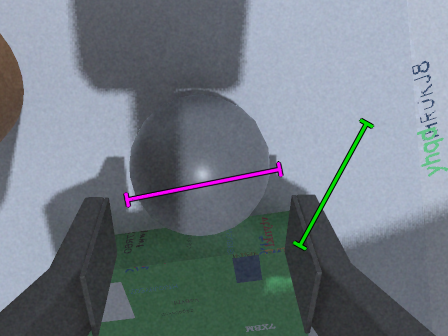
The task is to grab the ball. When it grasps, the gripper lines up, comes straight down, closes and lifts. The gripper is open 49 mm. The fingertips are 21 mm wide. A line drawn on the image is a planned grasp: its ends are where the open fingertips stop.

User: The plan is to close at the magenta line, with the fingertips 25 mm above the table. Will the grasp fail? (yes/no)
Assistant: no
